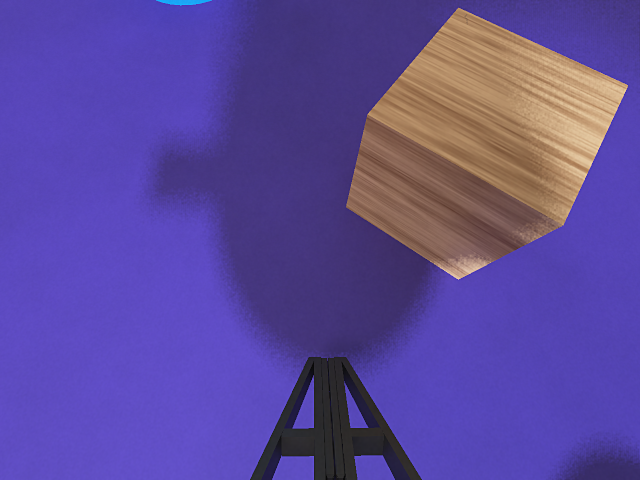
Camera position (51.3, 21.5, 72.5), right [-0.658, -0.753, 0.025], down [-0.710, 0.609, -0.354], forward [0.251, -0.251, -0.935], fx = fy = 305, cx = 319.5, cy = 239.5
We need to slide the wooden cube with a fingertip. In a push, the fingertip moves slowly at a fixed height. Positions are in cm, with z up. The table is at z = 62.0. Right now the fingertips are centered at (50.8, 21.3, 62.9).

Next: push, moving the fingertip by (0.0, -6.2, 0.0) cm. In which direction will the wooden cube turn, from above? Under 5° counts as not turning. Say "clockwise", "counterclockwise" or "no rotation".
counterclockwise
